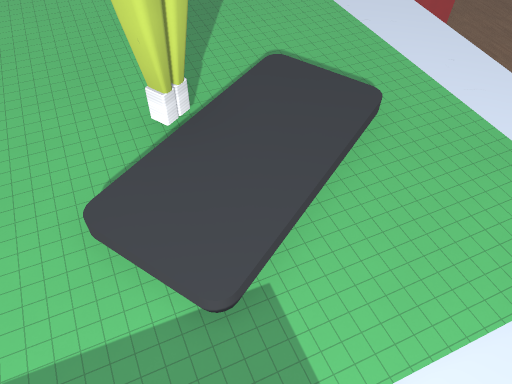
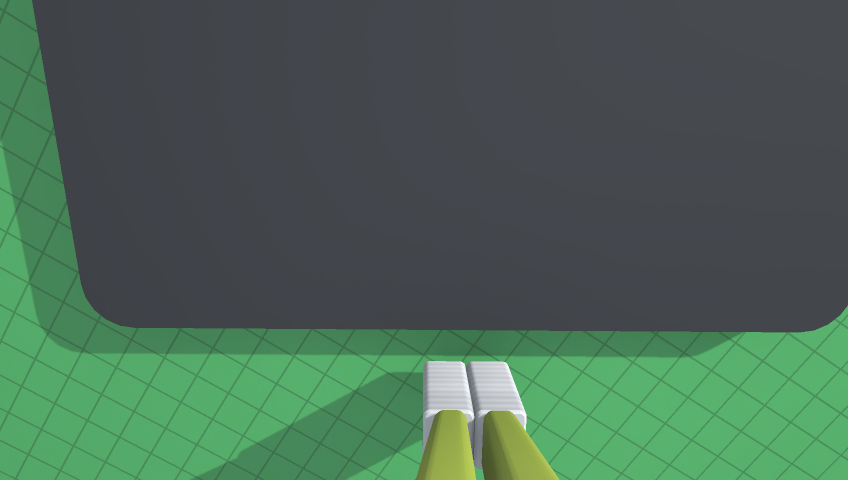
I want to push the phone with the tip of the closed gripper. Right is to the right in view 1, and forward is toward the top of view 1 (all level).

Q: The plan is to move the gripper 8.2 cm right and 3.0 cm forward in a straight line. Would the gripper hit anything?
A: Yes.
